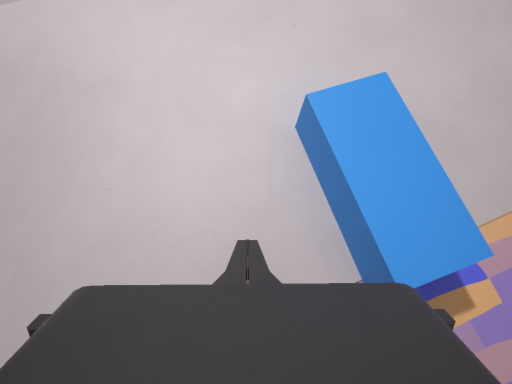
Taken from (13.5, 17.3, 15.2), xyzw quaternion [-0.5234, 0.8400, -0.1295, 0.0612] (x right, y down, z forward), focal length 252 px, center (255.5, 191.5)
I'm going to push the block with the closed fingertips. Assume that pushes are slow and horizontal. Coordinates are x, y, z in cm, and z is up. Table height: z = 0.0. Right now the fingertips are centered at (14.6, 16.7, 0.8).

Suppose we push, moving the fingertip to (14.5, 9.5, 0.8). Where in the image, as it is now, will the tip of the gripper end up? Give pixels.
(356, 192)

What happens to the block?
It slides along with almost no turn.
